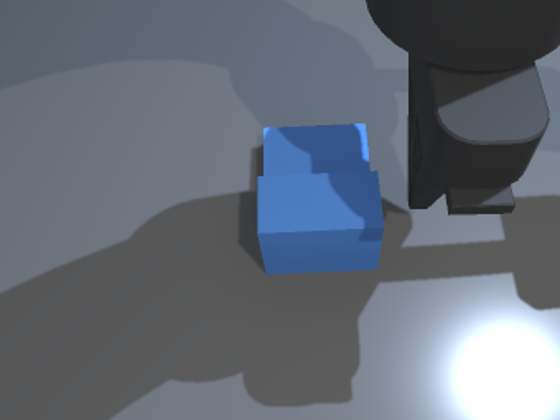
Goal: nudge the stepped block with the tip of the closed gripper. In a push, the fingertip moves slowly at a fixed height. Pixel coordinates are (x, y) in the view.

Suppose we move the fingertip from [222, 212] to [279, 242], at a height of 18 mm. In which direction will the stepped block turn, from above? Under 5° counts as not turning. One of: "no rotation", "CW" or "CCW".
CCW
